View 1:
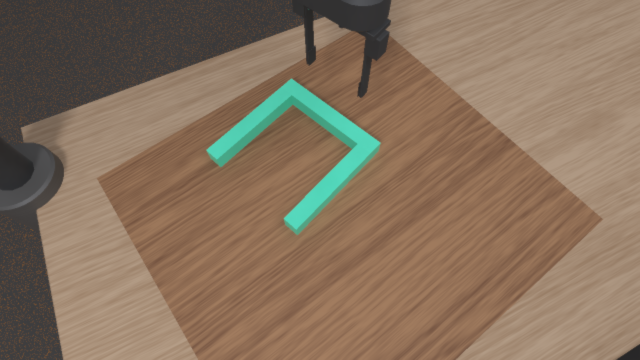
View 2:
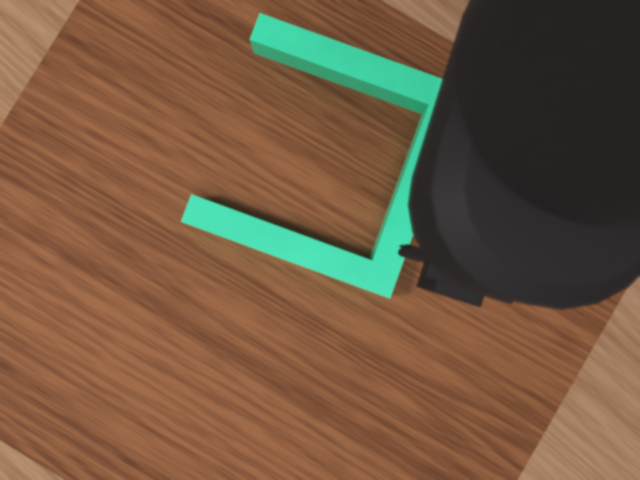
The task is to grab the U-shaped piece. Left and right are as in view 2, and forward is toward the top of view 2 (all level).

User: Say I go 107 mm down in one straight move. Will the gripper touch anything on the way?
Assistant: Yes.
